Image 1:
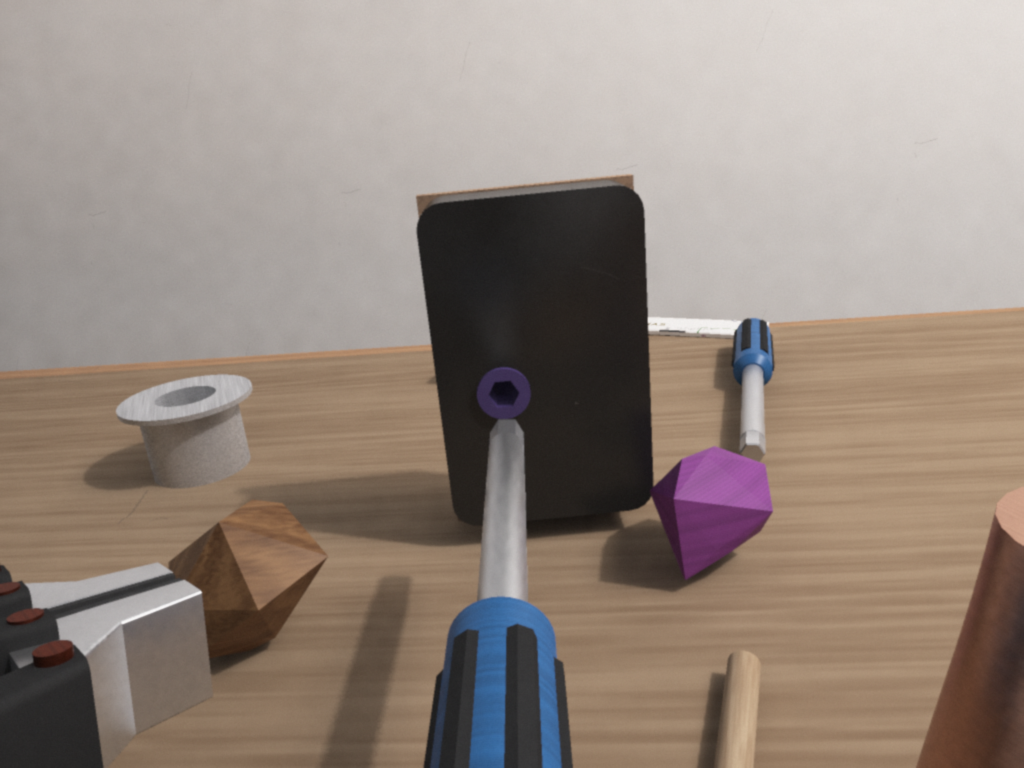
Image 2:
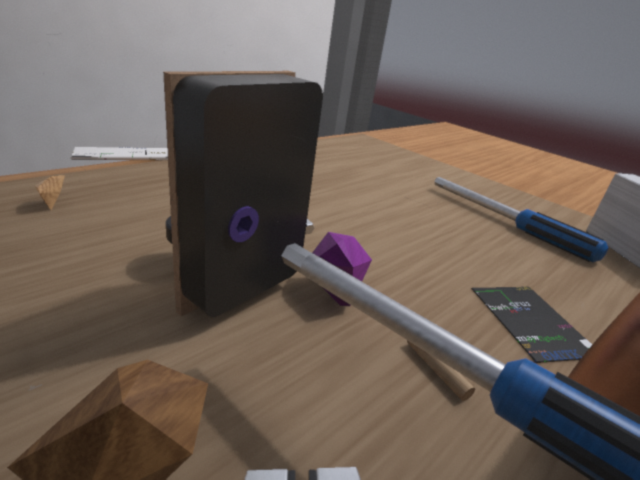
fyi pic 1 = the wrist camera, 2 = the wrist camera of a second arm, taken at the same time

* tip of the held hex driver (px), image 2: (288, 252)
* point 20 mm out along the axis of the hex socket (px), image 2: (281, 246)
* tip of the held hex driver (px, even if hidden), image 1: (506, 432)
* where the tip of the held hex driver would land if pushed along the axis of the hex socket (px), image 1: (504, 397)
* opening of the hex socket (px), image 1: (503, 394)
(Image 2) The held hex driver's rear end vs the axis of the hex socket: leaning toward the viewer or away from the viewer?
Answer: toward
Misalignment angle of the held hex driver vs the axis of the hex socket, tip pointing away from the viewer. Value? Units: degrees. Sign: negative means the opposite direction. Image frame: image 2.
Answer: 2.2
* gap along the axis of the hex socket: 24 mm
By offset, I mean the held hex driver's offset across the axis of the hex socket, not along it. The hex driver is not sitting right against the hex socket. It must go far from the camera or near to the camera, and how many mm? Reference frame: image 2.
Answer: Near to the camera, by 1 mm.
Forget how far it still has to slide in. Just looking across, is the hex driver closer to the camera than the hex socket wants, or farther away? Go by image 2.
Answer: farther away
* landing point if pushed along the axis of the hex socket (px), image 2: (244, 227)
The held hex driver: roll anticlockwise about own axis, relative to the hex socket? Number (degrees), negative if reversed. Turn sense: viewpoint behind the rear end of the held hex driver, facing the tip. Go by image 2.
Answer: -5.2
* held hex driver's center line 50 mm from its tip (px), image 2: (407, 324)
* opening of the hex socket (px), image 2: (244, 225)
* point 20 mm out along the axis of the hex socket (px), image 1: (505, 422)
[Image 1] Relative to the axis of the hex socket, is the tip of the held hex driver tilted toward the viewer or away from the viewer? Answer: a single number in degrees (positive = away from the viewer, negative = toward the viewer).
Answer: 0.8
